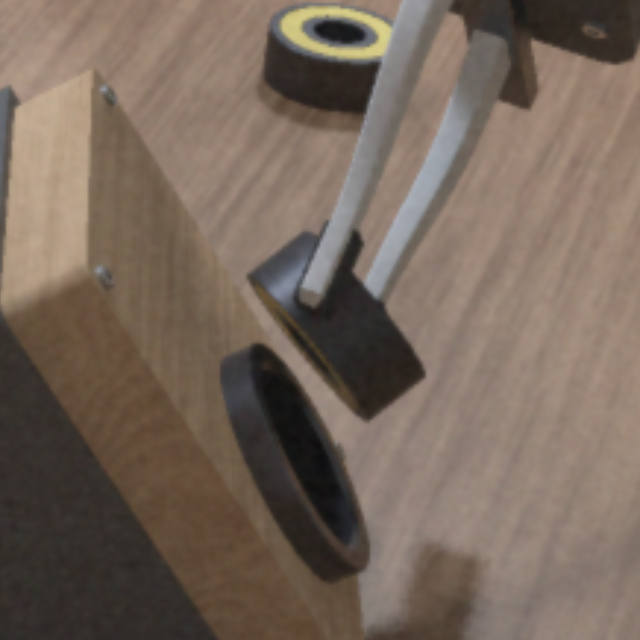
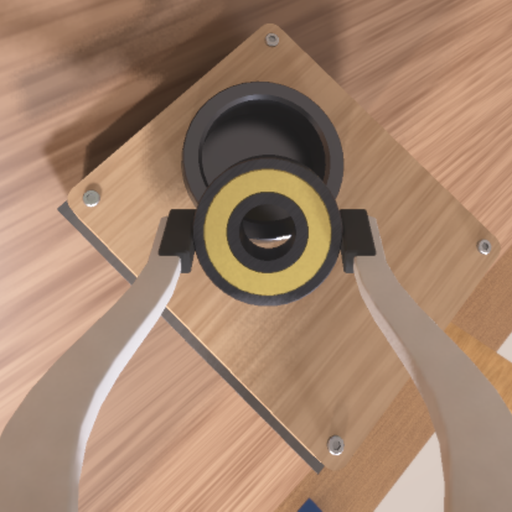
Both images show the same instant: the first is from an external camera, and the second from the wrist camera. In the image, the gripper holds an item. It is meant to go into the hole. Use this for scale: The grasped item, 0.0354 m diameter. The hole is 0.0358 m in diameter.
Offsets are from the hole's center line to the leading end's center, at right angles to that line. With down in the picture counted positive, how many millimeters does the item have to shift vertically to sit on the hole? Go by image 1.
18 mm
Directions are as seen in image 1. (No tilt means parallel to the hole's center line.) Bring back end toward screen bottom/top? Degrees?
Toward screen bottom, 13°
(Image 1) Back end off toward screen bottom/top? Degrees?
Toward screen top, 13°
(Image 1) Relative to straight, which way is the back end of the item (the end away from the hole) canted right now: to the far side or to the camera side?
Far side
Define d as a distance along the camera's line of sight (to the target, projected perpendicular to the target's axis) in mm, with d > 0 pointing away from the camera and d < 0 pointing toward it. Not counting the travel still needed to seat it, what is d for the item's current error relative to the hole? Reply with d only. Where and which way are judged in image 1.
6
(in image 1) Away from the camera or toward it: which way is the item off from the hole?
away
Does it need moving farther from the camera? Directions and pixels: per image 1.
No.
